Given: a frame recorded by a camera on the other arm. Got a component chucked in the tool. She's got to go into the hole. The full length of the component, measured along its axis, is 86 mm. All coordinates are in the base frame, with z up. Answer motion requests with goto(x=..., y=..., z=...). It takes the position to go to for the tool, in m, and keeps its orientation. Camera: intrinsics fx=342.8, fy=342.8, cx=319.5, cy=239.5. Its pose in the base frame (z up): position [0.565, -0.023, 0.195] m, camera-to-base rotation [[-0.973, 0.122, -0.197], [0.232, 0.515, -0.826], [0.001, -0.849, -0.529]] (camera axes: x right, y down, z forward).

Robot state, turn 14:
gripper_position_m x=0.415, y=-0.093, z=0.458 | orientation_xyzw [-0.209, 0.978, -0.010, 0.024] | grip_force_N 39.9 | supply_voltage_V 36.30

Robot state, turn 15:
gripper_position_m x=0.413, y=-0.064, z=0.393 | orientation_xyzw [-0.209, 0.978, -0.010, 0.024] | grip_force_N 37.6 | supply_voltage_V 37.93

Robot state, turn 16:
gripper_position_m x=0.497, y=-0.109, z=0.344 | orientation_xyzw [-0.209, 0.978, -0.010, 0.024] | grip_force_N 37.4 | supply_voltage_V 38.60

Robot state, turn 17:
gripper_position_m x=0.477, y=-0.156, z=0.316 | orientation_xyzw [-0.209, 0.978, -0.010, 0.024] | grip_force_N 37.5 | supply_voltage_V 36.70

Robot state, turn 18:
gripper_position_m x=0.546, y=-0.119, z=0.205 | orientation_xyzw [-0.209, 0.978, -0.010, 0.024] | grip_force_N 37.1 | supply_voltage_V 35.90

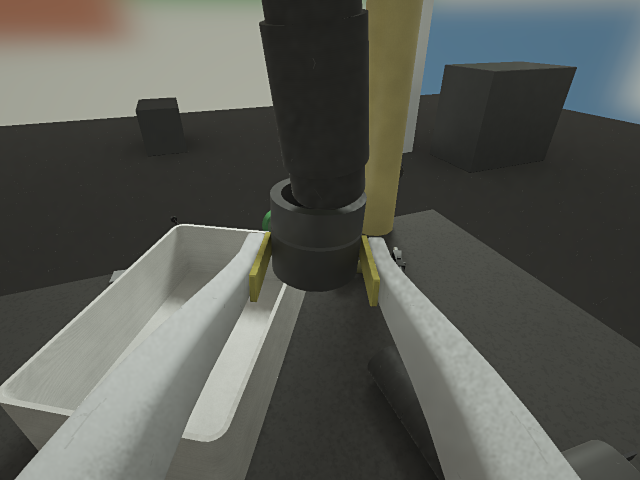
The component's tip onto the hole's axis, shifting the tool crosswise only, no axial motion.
goto(x=0.547, y=-0.130, z=0.205)

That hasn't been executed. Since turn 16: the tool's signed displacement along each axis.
x=0.049, y=-0.010, z=-0.139

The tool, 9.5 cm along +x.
goto(x=0.641, y=-0.119, z=0.205)

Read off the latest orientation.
[-0.209, 0.978, -0.010, 0.024]
